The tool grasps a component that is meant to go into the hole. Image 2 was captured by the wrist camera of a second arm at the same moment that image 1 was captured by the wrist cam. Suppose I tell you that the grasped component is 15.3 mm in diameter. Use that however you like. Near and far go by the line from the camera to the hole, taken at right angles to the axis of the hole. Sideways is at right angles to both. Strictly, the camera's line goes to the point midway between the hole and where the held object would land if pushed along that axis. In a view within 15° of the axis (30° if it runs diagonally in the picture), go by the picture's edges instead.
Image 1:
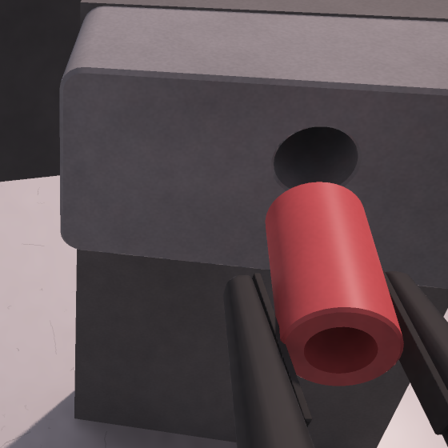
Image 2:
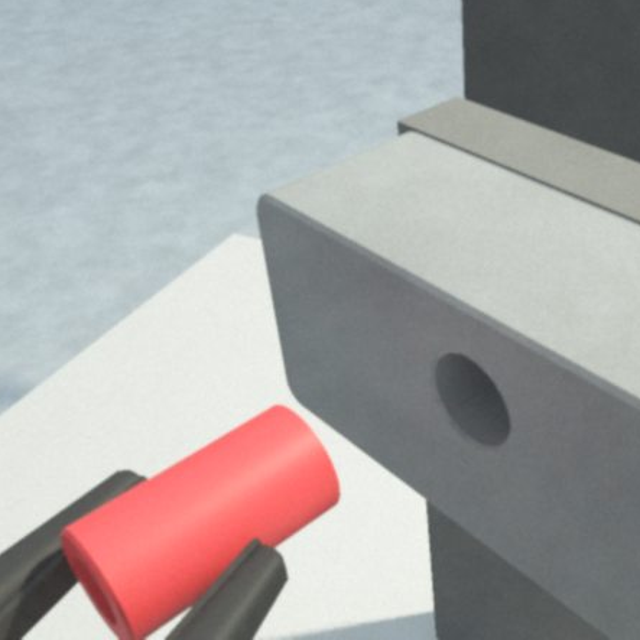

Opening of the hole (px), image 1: [315, 162]
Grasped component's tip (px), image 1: [313, 220]
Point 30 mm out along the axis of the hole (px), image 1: [337, 260]
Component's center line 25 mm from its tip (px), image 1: [336, 330]
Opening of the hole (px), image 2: [468, 401]
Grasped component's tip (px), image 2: [303, 456]
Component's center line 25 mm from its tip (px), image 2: [125, 570]
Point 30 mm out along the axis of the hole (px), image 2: [303, 516]
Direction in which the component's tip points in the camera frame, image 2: [0.70, -0.42, 0.58]
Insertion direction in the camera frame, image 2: [0.70, -0.42, 0.58]
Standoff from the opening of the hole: 26.0 mm
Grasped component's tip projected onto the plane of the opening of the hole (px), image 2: [446, 363]
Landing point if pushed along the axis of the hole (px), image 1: [297, 140]
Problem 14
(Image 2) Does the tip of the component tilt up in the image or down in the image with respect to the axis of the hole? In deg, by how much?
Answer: 0°
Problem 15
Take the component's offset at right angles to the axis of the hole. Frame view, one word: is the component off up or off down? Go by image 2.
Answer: up
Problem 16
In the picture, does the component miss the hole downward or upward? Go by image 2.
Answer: It misses upward in the picture.
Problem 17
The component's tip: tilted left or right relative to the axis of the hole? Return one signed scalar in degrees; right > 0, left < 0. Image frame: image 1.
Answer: 0
